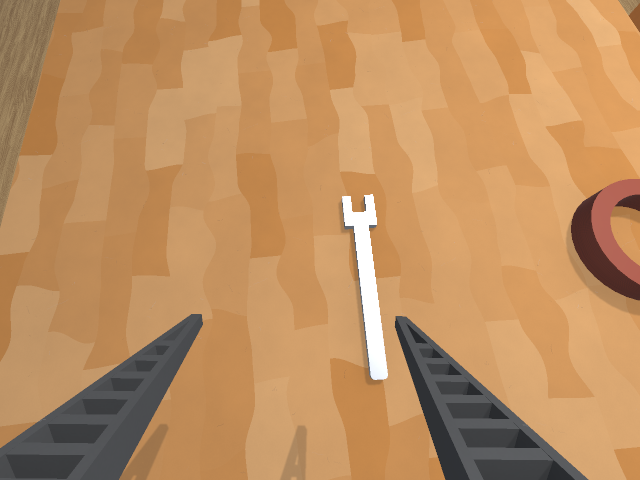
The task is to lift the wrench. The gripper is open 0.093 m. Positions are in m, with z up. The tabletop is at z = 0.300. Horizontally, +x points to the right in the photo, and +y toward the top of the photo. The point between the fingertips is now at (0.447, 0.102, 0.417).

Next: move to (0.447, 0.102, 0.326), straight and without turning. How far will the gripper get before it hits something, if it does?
All the way

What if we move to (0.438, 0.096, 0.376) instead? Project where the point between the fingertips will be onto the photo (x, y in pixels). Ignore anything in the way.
(287, 340)

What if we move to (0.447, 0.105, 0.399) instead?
(300, 318)

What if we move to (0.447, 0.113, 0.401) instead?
(300, 304)

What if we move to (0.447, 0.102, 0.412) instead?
(299, 321)
